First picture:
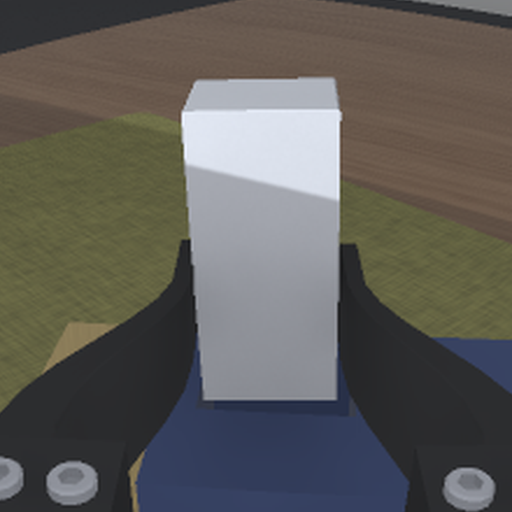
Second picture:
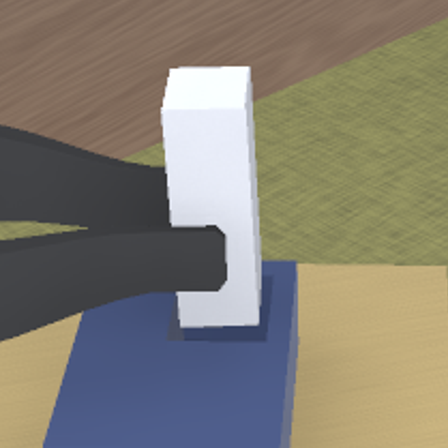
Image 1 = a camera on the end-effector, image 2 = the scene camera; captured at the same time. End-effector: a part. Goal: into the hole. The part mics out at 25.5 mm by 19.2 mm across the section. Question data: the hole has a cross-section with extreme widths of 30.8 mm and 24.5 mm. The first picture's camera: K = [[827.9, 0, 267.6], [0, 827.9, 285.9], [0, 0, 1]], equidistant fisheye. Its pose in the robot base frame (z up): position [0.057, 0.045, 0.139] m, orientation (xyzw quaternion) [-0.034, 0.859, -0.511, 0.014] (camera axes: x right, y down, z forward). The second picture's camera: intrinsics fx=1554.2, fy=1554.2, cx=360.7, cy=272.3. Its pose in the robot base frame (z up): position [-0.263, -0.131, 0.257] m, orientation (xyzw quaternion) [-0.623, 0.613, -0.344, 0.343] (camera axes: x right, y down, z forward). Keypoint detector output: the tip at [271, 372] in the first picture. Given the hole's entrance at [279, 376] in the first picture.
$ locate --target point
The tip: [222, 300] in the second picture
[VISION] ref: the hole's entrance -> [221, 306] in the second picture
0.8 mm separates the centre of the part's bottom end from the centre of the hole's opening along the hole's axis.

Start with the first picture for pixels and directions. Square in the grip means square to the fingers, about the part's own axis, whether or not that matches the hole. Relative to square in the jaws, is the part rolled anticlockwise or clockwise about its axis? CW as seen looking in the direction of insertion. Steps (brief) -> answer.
Across its tip, its midline runs from [208, 372] to [334, 372]
Square in the fingers, that would run from [208, 373] to [334, 371]
So it's rolled about 2° clockwise
So: Clockwise
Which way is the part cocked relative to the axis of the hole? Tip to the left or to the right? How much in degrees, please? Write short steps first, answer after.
Tip at [271, 372]
50 mm back along its center line: [264, 137]
If it were straight, that would be at [275, 135]
The difference has a component of 10.7 px to the left
At about 5.74 px/mm, that's 10.7 / 5.74 = 1.9 mm
Its back end leans asin(1.9 / 50) = 2° that way, so its tip points to the right
So: 2 degrees right
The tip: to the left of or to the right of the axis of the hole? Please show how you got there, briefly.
Tip at [271, 372], hole at [279, 376]
Gap along the axis ≈ 0.8 mm
Pushed straight in, it lands at [271, 375]
Its miss has a component of 7.9 px to the left
Scale that way ≈ 4.93 px/mm
Offset = 7.9 / 4.93 = 1.6 mm
So: Left
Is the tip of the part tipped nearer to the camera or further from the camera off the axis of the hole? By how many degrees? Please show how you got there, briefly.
Tip at [271, 372]
50 mm back along its center line: [264, 137]
If it were straight, that would be at [275, 135]
The difference has a component of 2.1 px nearer to the camera
At about 1.78 px/mm, that's 2.1 / 1.78 = 1.2 mm
Its back end leans asin(1.2 / 50) = 1° that way, so its tip points further from the camera
So: 1 degree further
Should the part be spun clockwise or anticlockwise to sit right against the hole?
clockwise
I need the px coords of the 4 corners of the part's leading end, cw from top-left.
[213, 346], [332, 345], [335, 401], [204, 401]
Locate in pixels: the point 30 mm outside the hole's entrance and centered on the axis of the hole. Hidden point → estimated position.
[282, 242]
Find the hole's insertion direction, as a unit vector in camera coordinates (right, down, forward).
[-0.01, 0.88, 0.48]
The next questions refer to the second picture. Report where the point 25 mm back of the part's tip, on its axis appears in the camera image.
[216, 212]
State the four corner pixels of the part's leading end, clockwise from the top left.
[187, 276], [262, 274], [258, 326], [180, 328]
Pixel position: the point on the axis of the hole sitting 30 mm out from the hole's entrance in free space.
[216, 202]
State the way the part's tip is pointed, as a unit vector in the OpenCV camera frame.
[0.02, 0.87, 0.50]
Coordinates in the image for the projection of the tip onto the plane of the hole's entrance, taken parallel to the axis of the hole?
[222, 303]
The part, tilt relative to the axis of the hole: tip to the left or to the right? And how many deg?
1 degree right
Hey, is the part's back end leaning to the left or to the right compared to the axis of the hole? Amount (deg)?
1 degree left
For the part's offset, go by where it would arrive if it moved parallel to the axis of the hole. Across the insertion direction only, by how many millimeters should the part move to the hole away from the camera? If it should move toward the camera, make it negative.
-1.6 mm
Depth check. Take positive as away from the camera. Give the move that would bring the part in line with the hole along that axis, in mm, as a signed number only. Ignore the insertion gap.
-1.6
